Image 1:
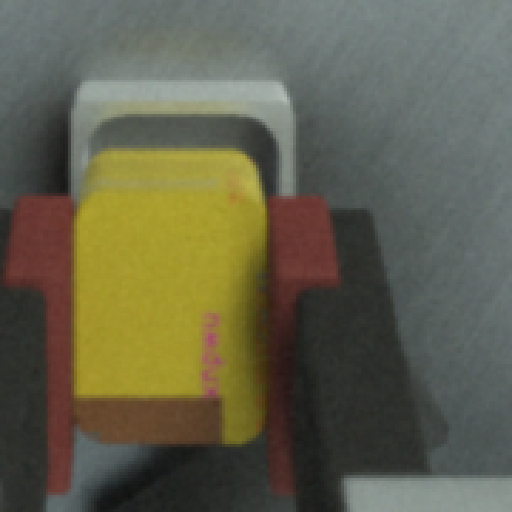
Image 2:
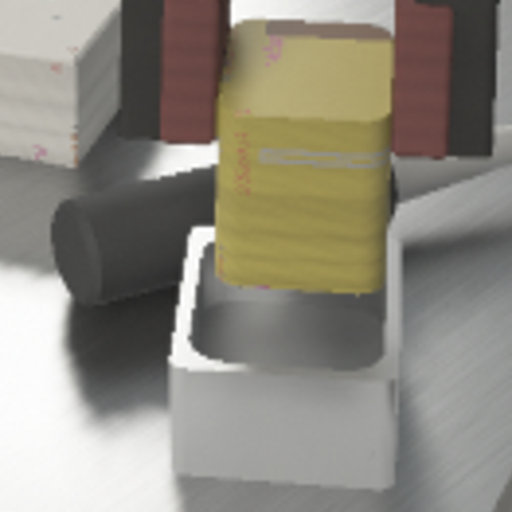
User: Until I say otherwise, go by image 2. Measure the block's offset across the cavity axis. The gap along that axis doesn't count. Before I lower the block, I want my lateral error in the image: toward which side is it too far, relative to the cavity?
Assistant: The right.
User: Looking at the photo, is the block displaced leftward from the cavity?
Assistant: No
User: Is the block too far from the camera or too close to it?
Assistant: Too far from the camera, by 0.7 mm.
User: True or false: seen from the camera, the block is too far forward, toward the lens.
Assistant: False
